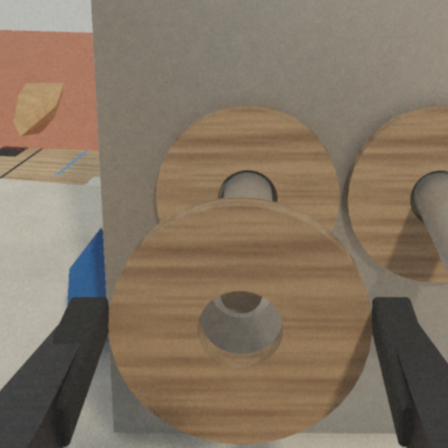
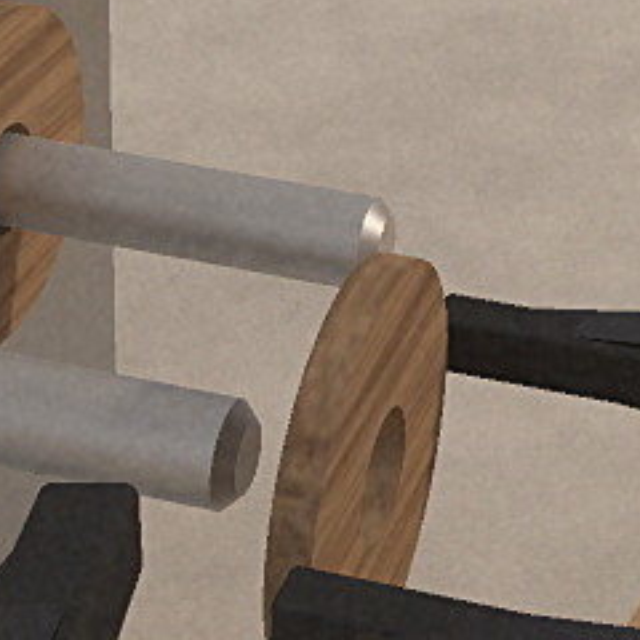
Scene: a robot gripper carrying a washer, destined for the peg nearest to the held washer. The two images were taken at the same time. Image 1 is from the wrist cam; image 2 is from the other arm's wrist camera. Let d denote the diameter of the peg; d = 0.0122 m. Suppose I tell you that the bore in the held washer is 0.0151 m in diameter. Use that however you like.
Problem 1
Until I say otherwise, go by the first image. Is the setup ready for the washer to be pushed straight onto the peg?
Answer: Yes. It's lined up and straight, so push it straight on.

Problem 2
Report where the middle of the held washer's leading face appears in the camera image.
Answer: (241, 316)

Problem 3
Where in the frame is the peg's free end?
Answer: (241, 294)

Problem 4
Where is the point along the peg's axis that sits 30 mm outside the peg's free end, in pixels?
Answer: (235, 382)

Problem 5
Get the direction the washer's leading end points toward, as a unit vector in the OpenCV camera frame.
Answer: [0.01, -0.25, 0.97]

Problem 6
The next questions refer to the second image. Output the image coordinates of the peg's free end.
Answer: (248, 458)

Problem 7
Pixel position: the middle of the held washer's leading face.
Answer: (340, 468)

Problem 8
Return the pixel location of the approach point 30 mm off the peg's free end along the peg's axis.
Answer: (519, 513)

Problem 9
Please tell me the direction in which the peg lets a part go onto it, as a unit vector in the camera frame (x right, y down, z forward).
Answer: [-0.97, -0.15, 0.20]

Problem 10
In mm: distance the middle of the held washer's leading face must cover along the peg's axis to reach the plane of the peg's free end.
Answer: 10.3 mm

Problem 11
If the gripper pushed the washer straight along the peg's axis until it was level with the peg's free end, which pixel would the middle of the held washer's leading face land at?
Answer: (249, 450)

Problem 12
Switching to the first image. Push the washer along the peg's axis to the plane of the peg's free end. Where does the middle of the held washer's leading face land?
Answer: (242, 290)

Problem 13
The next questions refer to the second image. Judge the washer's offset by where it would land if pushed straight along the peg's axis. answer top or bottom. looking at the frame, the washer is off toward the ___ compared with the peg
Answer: top

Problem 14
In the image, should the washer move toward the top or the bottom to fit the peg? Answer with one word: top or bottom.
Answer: bottom
